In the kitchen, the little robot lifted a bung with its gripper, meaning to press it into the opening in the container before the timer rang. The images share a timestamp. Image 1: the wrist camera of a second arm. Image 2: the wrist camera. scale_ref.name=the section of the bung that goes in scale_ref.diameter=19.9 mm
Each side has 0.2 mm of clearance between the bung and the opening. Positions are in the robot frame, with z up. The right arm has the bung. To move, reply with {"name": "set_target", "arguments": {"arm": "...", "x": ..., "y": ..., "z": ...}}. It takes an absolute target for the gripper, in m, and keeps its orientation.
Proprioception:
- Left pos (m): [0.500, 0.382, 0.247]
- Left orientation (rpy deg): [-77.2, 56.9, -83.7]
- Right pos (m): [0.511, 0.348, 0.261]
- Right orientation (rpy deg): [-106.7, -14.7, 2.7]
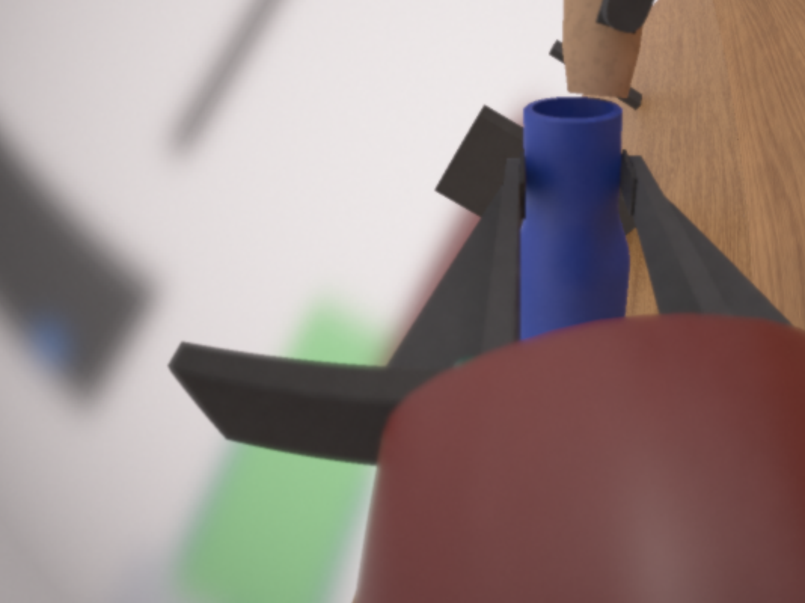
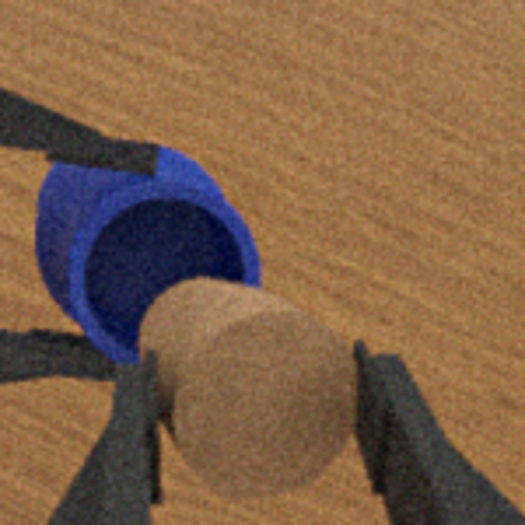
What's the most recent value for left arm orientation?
[-77.2, 56.9, -83.7]
